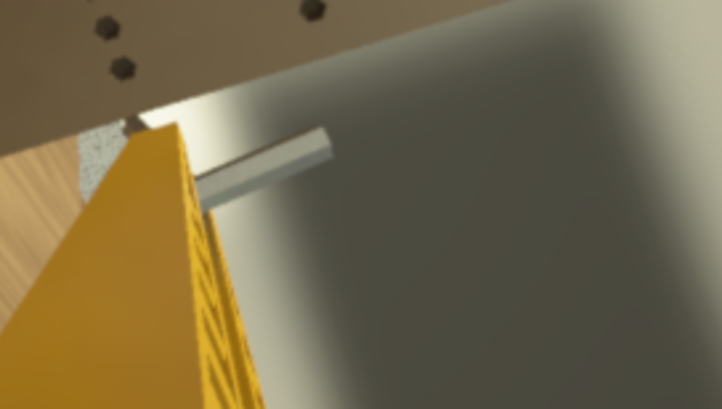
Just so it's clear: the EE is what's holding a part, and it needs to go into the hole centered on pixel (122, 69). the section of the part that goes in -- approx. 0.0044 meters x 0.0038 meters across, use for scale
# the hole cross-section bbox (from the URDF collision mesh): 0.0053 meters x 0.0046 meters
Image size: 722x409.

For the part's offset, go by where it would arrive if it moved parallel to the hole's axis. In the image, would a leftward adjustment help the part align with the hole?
Yes
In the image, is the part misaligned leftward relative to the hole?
No
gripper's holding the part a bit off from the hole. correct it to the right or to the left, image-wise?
to the left
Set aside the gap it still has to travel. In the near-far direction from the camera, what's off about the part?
It's too near the camera.
